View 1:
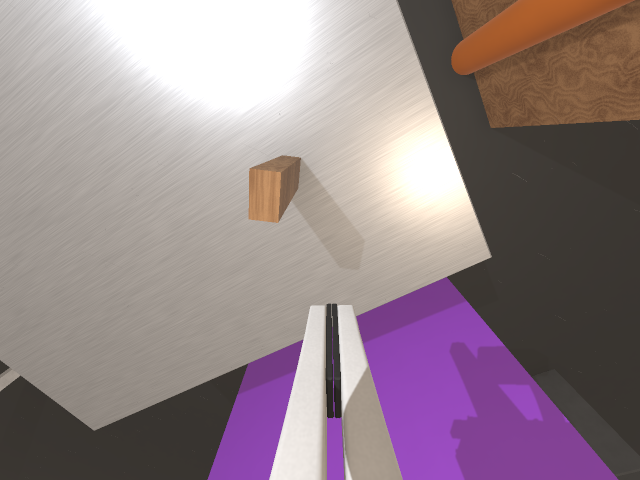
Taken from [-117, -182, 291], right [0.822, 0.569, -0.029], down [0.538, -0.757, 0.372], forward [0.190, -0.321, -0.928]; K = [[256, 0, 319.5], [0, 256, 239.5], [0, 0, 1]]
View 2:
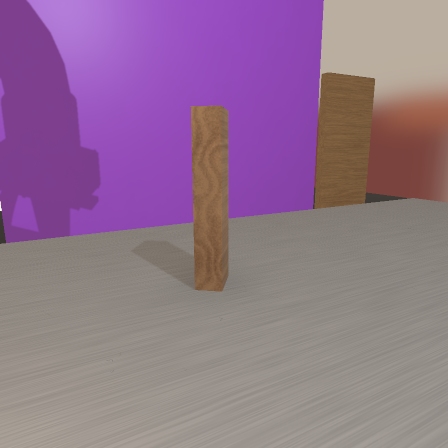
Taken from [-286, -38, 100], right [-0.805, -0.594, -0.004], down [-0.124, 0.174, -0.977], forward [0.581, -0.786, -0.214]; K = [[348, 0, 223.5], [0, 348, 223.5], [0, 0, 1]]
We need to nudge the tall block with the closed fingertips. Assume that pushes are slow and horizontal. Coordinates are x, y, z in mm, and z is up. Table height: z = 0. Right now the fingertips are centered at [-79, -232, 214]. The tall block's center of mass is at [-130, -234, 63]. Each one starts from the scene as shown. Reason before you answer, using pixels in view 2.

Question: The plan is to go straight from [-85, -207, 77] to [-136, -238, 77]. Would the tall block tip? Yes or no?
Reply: Center of mass: [211, 200]
Path: [140, 181] to [222, 181]
The push is 77 mm up, and the edge of the base is 10 mm past the center of mass.
Tipping takes table friction over about 0.1, and most tables have more.
Answer: Yes

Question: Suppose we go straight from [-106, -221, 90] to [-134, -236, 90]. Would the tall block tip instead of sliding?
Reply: Center of mass: [211, 200]
Path: [173, 163] to [217, 163]
The push is 90 mm up, and the edge of the base is 10 mm past the center of mass.
Tipping takes table friction over about 0.1, and most tables have more.
Answer: Yes
